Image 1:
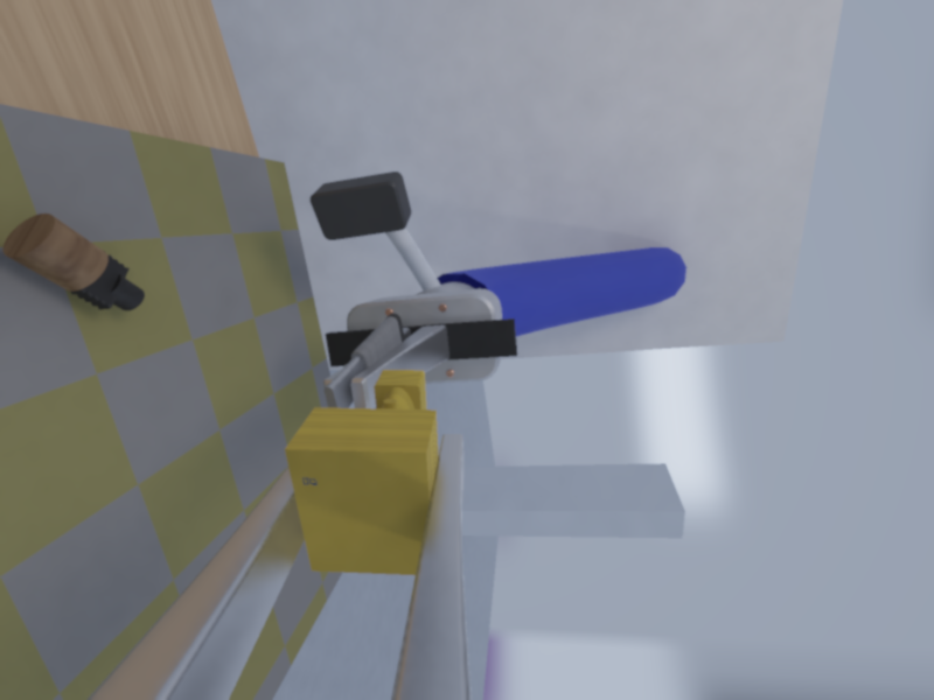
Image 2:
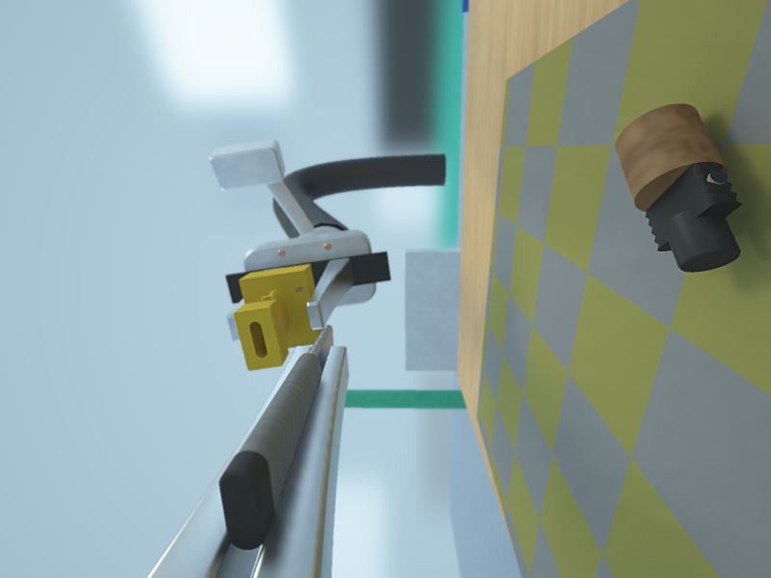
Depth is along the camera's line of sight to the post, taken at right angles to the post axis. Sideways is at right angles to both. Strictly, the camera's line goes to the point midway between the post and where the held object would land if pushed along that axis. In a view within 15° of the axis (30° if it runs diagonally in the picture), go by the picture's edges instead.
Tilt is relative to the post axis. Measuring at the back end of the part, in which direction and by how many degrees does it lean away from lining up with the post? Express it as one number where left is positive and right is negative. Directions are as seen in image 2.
+6°
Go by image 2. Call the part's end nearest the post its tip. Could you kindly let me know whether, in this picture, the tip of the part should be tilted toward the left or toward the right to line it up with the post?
The tip should be tilted toward the left.
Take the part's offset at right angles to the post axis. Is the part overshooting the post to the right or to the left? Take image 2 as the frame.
left
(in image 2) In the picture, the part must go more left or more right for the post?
More right
